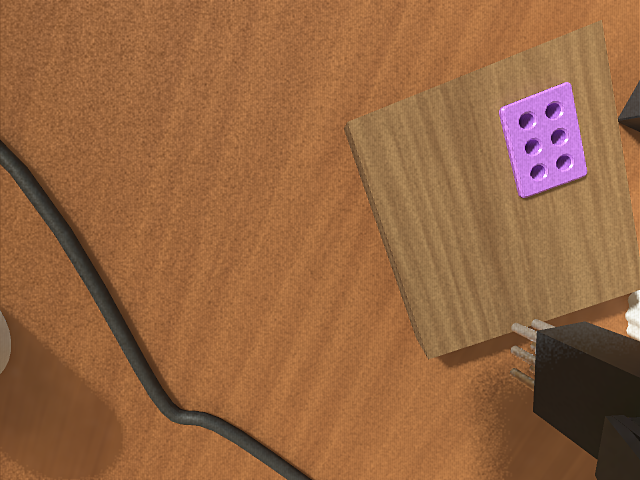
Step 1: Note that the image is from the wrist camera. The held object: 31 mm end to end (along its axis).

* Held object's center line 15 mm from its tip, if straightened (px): x=583, y=399
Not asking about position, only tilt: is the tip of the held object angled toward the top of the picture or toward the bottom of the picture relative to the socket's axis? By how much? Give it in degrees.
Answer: Down, 9 degrees
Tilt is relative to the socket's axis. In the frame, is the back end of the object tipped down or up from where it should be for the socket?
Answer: up
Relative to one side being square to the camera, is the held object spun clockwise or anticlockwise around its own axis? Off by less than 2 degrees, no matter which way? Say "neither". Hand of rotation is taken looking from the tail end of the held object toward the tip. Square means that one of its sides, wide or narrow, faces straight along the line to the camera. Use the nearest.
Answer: Anticlockwise
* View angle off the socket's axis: 35 degrees
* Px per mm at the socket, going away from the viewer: 5.0
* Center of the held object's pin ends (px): x=524, y=347
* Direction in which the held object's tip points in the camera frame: [-0.23, -0.13, 0.96]
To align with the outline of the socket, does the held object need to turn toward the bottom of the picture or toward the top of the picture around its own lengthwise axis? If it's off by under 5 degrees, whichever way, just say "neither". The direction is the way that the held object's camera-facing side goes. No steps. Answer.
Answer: Down
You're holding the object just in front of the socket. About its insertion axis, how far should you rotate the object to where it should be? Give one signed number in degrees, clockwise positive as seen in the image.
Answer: -18°
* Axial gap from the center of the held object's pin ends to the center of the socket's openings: 3 mm
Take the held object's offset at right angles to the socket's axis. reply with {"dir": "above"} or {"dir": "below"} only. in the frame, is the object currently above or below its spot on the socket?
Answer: {"dir": "below"}
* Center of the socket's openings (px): x=546, y=142
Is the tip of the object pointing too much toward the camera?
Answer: Yes
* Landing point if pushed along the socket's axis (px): x=515, y=340
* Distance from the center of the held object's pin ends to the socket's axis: 42 mm
